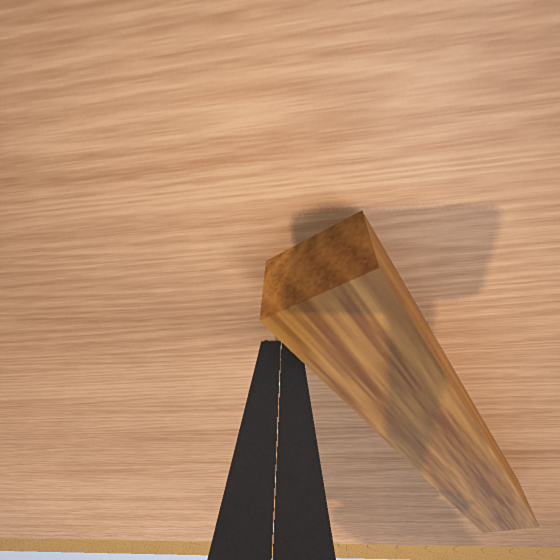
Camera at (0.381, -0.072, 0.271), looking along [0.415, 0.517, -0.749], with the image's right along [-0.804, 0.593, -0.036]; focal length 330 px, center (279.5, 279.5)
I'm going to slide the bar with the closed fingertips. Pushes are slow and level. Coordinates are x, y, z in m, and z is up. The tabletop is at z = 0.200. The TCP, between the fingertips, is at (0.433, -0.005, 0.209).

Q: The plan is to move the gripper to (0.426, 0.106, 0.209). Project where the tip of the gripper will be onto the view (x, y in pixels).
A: (431, 465)

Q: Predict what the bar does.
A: It slides along with almost no turn.
